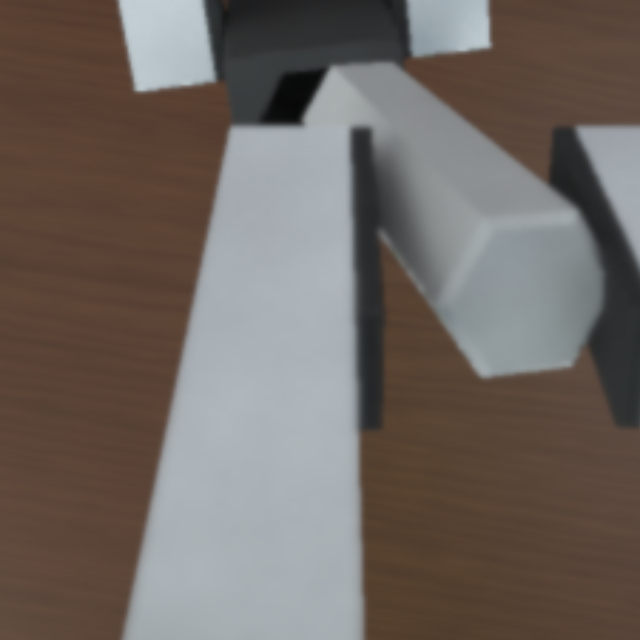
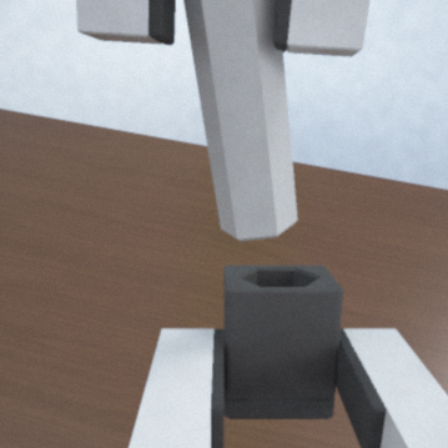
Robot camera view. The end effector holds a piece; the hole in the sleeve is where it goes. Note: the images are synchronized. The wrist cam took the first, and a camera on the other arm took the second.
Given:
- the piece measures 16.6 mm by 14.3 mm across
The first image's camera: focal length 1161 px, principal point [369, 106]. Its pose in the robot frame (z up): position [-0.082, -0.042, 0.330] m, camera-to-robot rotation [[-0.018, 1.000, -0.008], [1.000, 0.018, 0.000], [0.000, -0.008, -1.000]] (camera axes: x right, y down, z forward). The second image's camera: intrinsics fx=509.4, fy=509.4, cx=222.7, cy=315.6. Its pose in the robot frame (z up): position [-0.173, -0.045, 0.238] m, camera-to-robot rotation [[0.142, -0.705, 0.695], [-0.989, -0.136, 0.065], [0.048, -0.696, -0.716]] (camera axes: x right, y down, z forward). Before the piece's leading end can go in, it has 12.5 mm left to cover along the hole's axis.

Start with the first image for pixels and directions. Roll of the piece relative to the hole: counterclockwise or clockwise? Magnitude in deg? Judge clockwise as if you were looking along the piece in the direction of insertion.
Clockwise, 7°

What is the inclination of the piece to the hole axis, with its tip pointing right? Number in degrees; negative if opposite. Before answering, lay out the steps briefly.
Tip at [361, 114]
50 mm back along its center line: [479, 240]
If it were straight, that would be at [408, 337]
The difference has a component of 84.3 px right
At about 10.39 px/mm, that's 84.3 / 10.39 = 8.1 mm
Its back end leans asin(8.1 / 50) = 9° that way, so its tip points left
Final answer: -9

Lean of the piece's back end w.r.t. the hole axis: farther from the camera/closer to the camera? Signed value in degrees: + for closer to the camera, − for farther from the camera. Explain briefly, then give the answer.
Tip at [361, 114]
50 mm back along its center line: [479, 240]
If it were straight, that would be at [408, 337]
The difference has a component of 73.9 px closer to the camera
At about 8.6 px/mm, that's 73.9 / 8.6 = 8.6 mm
Its back end leans asin(8.6 / 50) = 10° that way, so its tip points farther from the camera
Final answer: 10

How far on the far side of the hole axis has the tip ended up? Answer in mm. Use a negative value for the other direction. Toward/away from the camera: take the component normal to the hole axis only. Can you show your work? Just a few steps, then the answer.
The first image: tip at [361, 114], hole at [321, 120]
The second image: tip at [259, 228], hole at [279, 276]
Let g be the gap along the axis, d the offset away from the first image's camera, and s the offset to the right in the first image
s ≈ 5.7 mm
In the first image it looks -0.1 mm out along the axis: 0.44 g + 0.9 d - 0.03 s = -0.1
In the second image it looks 10.2 mm out along the axis: 0.97 g + 0.25 d - 0.04 s = 10.2
Solving: g = 12.3 mm, d = -5.9 mm
Final answer: -5.9
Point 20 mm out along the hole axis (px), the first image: [330, 187]
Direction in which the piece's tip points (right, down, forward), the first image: [-0.23, -0.23, 0.94]
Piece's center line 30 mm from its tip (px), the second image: [240, 77]
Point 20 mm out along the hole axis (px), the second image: [282, 189]
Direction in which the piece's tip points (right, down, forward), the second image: [0.15, 0.86, 0.49]
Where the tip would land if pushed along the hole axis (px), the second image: [257, 283]
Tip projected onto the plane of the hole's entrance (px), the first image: [353, 77]
